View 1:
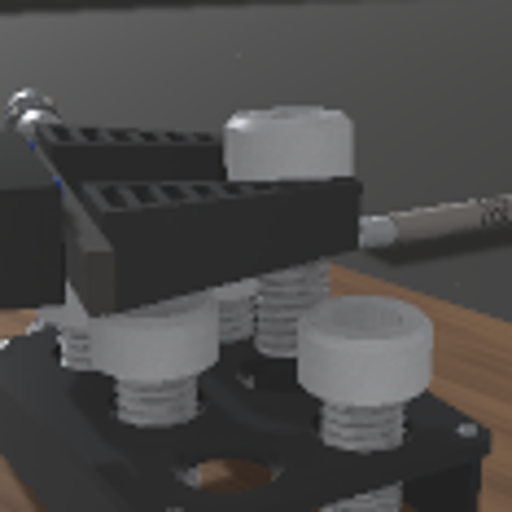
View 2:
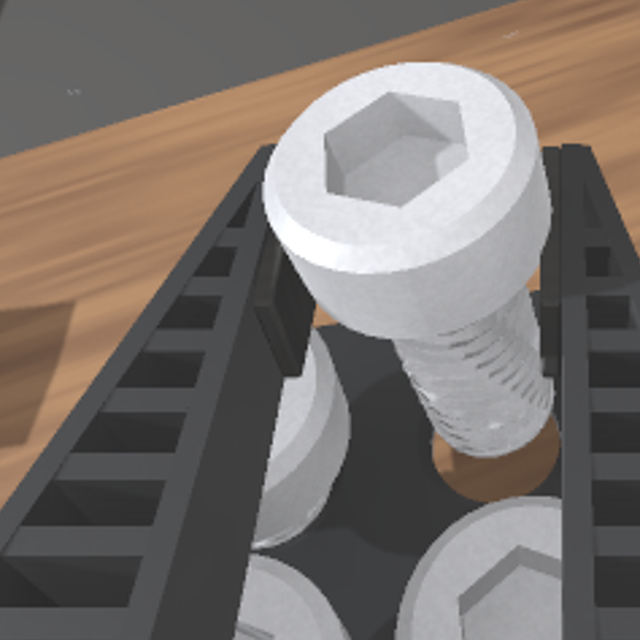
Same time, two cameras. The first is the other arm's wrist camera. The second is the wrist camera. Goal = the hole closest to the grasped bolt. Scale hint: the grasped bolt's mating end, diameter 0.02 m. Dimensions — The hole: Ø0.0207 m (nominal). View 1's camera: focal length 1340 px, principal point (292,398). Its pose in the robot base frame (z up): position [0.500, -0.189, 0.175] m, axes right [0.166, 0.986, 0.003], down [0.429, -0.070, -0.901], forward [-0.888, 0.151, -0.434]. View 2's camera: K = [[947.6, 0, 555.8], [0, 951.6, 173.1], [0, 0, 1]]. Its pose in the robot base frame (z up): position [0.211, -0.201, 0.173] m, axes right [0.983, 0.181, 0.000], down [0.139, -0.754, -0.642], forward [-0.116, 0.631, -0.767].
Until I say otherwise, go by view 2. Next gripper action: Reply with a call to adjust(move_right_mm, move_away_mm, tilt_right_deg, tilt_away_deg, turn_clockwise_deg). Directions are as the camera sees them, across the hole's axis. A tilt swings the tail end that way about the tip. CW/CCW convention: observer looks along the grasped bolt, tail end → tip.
adjust(-0.3, -2.6, 8, -2, 0)
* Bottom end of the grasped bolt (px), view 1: (293,347)
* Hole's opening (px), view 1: (284,371)
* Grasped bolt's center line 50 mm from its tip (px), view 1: (289,149)
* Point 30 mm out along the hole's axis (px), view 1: (284,260)
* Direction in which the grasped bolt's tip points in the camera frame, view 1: [0.02, 0.95, 0.31]
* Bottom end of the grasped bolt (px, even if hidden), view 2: (493,400)
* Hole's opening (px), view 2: (495,433)
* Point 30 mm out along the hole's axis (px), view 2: (484,336)
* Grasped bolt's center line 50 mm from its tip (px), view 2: (413,195)
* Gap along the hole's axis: 6 mm
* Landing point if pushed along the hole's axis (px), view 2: (495,417)
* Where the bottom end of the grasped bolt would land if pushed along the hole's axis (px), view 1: (293,370)
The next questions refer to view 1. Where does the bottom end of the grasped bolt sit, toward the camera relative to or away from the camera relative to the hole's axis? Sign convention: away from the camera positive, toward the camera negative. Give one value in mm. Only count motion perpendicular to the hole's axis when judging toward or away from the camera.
1
